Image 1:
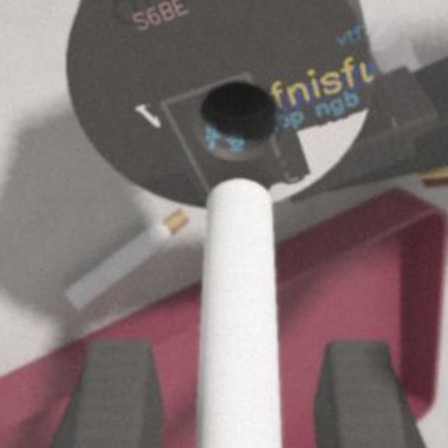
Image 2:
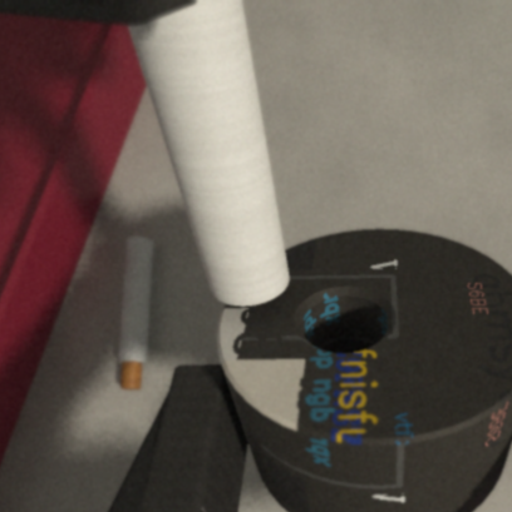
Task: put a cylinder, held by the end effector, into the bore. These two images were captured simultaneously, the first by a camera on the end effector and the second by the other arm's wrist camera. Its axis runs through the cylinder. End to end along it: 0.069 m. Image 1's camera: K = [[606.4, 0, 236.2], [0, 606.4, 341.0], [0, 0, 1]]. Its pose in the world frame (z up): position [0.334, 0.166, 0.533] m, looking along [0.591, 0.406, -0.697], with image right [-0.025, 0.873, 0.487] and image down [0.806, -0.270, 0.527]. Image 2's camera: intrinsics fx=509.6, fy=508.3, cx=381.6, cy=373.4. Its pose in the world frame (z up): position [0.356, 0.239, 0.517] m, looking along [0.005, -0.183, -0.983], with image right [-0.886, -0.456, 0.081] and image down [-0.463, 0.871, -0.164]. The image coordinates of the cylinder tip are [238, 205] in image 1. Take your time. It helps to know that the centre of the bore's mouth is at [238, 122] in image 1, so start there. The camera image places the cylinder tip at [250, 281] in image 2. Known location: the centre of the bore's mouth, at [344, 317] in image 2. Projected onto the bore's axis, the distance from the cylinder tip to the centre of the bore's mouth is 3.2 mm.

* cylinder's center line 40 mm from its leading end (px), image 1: [238, 385]
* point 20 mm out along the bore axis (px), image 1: [237, 202]
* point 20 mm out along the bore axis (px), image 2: [335, 197]
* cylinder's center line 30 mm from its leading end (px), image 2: [199, 69]
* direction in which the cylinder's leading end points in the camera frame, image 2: [0.01, 0.68, 0.73]
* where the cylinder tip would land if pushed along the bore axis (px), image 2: [254, 297]
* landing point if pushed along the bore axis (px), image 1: [239, 194]
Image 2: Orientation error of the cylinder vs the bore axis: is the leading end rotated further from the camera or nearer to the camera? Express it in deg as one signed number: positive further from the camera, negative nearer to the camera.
0
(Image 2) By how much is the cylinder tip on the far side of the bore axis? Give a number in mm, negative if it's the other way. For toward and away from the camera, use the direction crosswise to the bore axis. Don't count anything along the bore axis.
8.3
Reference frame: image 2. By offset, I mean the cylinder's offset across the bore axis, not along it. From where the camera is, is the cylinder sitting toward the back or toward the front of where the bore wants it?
back
